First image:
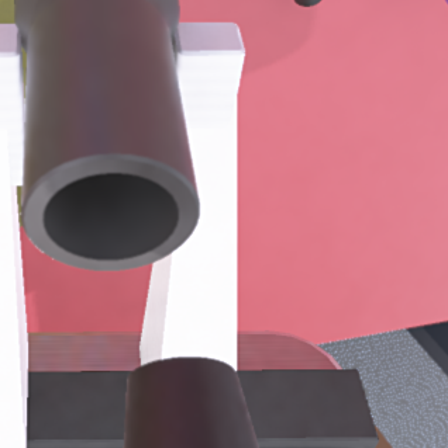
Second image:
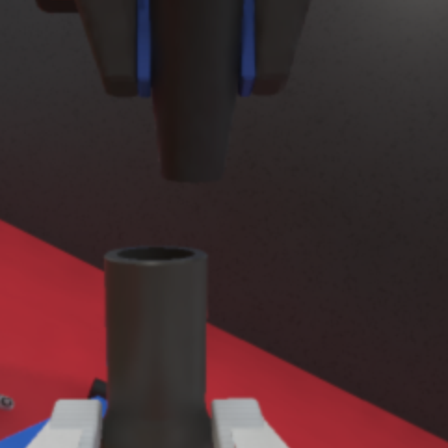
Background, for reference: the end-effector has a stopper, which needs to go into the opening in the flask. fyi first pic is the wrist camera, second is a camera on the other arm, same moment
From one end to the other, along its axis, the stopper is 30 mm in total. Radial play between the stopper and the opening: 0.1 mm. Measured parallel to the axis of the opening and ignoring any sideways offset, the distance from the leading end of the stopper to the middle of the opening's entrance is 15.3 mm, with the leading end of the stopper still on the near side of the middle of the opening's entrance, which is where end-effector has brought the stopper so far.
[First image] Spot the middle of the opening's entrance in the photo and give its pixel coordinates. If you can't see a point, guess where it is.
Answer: x=110, y=219
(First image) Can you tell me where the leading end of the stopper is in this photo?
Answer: x=181, y=378
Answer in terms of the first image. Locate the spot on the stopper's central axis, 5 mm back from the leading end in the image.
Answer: x=187, y=428
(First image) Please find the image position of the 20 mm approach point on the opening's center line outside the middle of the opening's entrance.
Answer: x=122, y=387
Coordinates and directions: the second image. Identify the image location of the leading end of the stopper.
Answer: x=192, y=176
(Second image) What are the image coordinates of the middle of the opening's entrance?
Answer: x=155, y=253
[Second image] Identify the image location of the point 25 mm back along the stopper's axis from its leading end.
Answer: x=195, y=27
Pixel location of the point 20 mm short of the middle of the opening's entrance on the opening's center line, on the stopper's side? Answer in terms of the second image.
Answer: x=155, y=148
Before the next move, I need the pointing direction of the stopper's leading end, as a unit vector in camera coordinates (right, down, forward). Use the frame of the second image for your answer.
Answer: [0.00, 0.92, 0.39]
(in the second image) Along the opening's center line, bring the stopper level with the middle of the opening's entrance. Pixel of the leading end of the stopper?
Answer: x=191, y=259
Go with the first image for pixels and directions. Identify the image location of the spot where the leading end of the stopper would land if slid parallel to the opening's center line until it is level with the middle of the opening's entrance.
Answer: x=166, y=257
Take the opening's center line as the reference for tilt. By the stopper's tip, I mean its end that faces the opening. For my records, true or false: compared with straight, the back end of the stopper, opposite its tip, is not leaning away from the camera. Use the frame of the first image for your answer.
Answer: False
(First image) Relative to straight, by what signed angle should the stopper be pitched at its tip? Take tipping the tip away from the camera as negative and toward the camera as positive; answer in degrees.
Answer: -7°
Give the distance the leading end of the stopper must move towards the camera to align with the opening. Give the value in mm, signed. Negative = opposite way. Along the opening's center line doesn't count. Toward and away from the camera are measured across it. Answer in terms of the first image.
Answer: +7.8
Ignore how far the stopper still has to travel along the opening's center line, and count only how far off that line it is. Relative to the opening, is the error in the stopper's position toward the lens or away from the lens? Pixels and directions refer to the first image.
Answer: Away from the lens
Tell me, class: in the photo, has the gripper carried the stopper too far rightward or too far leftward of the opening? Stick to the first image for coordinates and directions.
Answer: It has carried it too far rightward.
